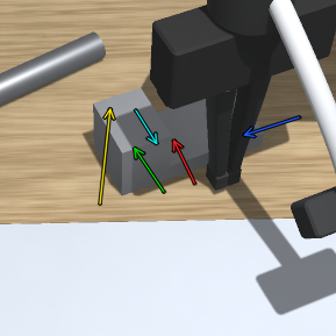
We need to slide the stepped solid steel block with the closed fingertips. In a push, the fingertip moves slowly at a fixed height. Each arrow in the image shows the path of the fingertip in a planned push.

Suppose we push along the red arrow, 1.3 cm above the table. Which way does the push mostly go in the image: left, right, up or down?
up

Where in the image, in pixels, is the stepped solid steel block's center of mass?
(158, 137)

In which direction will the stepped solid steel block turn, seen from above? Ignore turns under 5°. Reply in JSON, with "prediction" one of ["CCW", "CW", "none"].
{"prediction": "CCW"}
